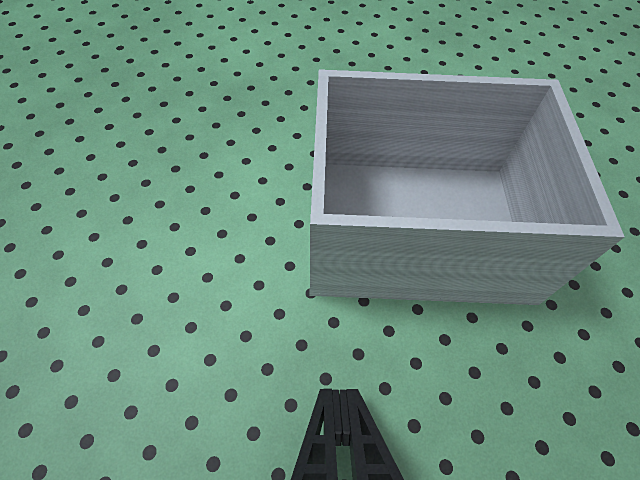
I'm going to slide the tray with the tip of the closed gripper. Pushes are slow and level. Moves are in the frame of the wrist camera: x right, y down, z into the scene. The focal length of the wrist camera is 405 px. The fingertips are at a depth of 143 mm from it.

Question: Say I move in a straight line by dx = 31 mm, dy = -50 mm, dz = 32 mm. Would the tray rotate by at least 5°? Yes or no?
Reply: No
